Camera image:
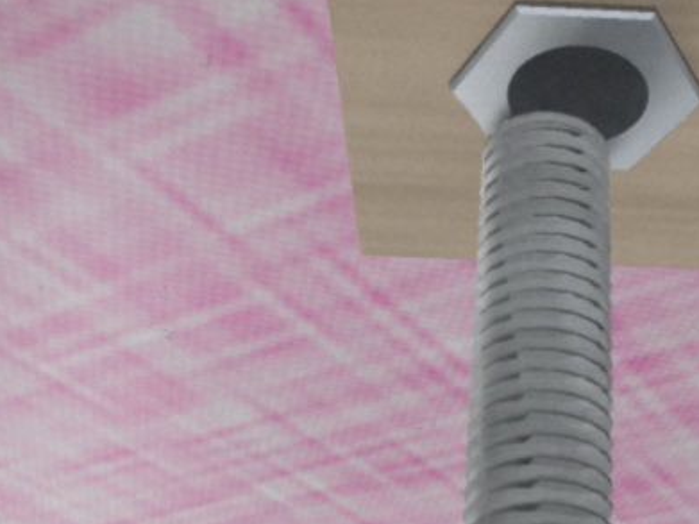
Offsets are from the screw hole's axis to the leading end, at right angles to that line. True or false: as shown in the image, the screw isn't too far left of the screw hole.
False
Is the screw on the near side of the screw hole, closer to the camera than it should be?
No
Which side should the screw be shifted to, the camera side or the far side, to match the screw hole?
The camera side, 7.1 mm.
